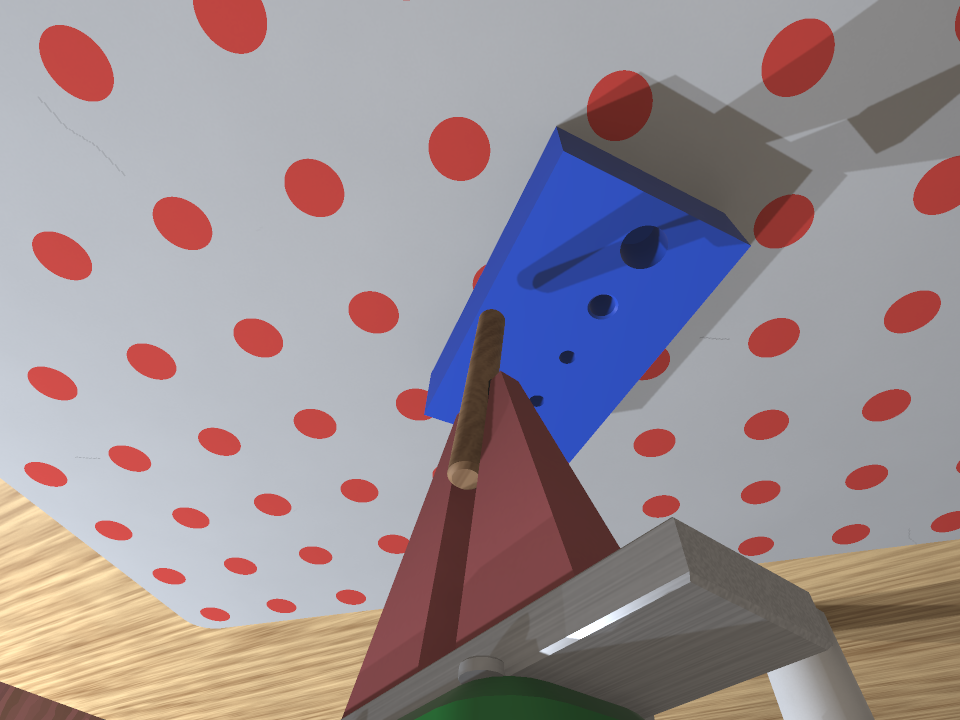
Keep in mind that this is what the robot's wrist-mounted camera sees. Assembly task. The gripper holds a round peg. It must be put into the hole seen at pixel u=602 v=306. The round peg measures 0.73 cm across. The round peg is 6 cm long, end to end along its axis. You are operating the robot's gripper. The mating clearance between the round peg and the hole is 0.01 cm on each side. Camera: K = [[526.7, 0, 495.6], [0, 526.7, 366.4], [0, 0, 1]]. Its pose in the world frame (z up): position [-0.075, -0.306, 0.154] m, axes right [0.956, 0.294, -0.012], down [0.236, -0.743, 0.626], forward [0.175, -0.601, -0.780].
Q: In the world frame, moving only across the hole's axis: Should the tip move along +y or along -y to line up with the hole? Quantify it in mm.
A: 7.1 mm +y
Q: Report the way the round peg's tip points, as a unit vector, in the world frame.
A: [0.08, -0.06, -0.99]
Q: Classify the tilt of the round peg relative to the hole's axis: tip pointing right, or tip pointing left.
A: right
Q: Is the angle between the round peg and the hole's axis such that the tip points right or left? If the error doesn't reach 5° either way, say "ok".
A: ok
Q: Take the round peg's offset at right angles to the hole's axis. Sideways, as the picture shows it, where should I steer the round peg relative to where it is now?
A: Further right
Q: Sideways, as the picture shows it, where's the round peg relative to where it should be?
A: Too far left
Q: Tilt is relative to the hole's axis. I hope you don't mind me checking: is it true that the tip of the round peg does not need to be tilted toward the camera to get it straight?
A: No
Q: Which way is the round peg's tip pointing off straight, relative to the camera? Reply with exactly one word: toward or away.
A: away
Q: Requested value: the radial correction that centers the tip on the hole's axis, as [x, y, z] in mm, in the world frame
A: [31.6, 7.1, 0.0]
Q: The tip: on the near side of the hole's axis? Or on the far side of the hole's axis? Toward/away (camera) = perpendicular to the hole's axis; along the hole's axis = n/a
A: near side
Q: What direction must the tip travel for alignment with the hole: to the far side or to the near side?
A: far side
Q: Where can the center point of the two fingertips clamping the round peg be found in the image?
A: (486, 395)
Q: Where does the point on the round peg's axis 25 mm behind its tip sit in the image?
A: (483, 370)
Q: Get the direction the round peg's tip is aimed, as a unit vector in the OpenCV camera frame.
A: [0.07, -0.56, 0.83]
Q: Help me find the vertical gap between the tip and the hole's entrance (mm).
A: 10.7
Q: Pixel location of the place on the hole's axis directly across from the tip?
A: (608, 327)
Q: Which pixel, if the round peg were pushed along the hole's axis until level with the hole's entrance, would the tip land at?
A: (492, 298)
